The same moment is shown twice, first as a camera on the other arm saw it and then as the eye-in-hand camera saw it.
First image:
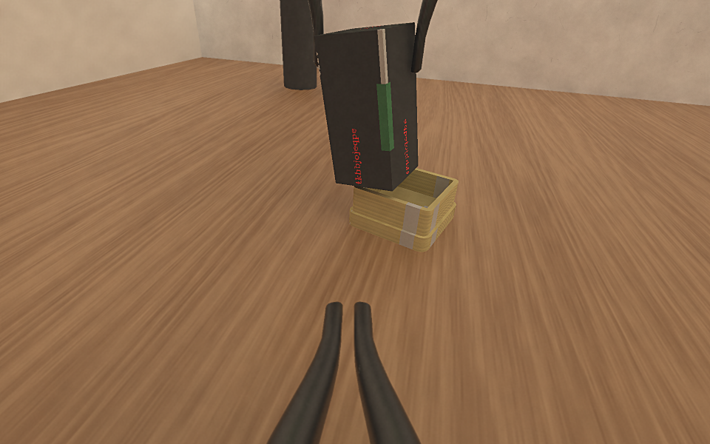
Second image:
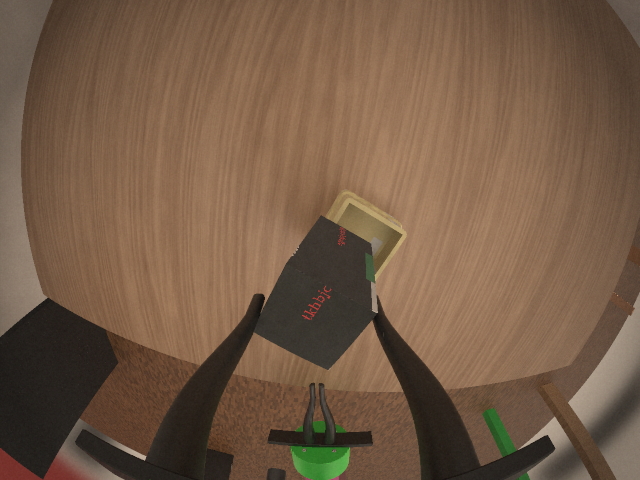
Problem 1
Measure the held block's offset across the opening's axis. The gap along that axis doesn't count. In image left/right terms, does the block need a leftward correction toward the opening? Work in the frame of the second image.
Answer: No
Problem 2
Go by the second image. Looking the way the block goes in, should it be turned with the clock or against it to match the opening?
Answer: With it
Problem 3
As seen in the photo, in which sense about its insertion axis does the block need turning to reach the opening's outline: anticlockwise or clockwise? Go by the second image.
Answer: clockwise
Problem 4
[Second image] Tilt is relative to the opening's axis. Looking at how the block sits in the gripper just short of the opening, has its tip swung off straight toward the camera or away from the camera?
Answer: Its tip has swung 4° away from the camera.
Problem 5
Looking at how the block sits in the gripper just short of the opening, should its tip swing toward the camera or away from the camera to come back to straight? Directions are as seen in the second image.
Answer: Its tip should swing 4° toward the camera.
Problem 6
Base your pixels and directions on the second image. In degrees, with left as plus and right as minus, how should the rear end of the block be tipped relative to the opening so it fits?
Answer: -8°
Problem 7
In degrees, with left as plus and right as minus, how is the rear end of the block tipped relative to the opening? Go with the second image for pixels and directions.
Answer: +8°
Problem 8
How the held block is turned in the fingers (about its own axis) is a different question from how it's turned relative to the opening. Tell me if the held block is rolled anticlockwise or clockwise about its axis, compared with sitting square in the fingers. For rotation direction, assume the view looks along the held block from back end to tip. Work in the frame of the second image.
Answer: clockwise
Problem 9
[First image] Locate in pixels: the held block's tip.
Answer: [377, 174]
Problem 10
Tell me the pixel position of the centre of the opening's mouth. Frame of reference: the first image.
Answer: [407, 183]
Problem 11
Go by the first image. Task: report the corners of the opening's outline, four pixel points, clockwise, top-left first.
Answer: [358, 186], [392, 163], [453, 180], [427, 208]
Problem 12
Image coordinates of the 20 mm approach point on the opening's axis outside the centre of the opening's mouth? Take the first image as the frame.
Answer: [411, 155]
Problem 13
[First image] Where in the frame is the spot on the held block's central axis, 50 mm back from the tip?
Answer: [371, 97]
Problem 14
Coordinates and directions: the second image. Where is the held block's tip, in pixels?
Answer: [332, 252]
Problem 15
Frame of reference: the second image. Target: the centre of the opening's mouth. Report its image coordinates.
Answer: [359, 246]
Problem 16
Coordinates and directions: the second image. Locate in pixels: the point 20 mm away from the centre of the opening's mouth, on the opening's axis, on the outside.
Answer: [364, 256]
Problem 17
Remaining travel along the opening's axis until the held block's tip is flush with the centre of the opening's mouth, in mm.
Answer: 6.1 mm
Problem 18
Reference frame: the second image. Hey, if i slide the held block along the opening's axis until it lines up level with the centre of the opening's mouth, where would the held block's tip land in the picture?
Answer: [332, 249]
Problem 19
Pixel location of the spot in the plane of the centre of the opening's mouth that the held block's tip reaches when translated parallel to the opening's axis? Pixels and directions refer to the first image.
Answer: [377, 182]
